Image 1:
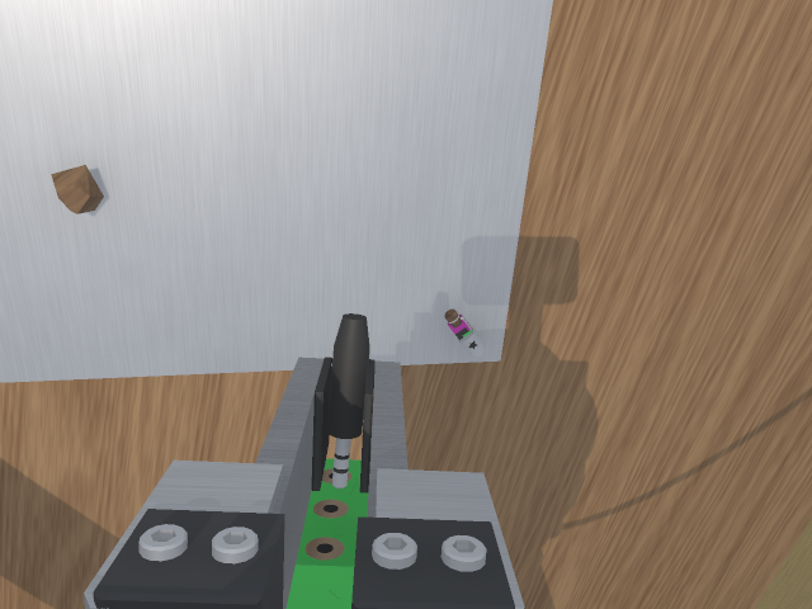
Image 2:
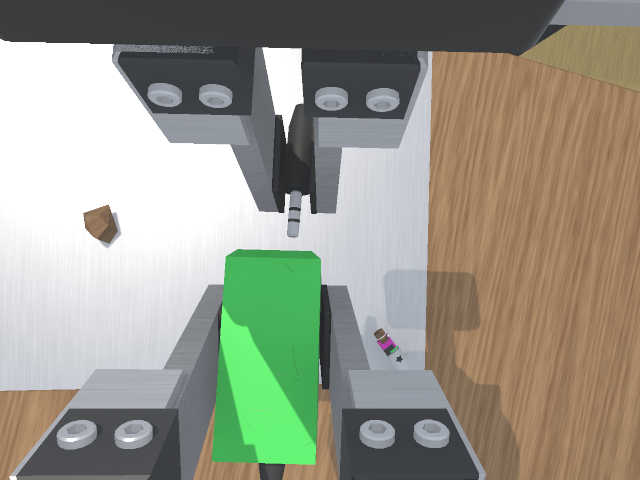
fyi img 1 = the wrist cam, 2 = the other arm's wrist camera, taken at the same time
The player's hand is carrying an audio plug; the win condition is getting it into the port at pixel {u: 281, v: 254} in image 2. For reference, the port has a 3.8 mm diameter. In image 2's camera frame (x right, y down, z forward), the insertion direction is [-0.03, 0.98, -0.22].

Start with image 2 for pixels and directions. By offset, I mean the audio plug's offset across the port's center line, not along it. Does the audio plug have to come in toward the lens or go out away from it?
in
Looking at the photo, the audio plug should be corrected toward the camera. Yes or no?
Yes
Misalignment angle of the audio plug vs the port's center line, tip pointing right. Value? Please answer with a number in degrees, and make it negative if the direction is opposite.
-2.5
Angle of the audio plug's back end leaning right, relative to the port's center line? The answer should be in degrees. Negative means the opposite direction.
2.5
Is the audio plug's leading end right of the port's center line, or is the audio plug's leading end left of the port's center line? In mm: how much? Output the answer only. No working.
3 mm right
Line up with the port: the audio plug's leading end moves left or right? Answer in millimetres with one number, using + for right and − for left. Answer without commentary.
-3
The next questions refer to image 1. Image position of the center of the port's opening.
[324, 548]
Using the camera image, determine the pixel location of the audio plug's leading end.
[339, 486]
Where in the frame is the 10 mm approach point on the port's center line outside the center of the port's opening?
[326, 507]
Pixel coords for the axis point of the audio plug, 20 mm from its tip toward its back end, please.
[346, 407]
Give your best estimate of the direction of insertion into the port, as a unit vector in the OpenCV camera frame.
[-0.06, 0.97, 0.22]
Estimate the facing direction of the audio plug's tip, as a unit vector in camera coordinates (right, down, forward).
[-0.11, 0.97, 0.22]
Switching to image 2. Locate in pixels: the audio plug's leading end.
[292, 236]
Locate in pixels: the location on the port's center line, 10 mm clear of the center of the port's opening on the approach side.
[282, 218]
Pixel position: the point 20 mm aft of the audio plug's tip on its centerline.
[298, 172]
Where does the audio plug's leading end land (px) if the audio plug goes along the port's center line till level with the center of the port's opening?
[291, 263]
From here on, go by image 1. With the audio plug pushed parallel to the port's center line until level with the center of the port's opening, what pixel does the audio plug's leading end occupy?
[338, 516]
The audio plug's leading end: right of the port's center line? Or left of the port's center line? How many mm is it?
3 mm right
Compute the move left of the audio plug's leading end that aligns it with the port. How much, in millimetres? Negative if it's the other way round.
3
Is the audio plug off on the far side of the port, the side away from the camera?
Yes
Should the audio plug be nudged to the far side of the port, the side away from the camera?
No
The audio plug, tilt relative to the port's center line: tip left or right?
left
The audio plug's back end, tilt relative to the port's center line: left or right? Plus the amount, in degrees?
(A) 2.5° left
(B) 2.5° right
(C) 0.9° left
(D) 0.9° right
B
